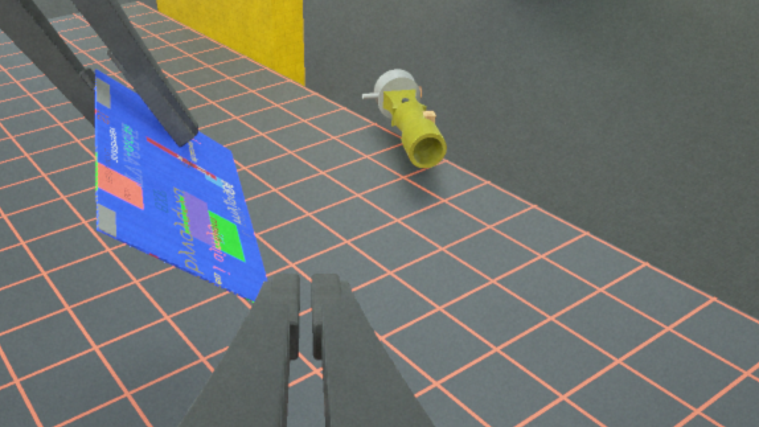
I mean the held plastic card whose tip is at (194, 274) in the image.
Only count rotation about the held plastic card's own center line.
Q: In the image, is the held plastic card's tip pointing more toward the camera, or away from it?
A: Toward
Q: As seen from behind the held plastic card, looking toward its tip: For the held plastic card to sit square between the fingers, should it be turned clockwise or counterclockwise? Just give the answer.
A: Counterclockwise
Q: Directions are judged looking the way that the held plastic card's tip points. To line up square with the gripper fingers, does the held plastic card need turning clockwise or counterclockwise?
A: Counterclockwise
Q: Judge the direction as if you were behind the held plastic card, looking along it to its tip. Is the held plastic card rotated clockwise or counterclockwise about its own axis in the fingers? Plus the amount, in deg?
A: Clockwise, 17.1 degrees
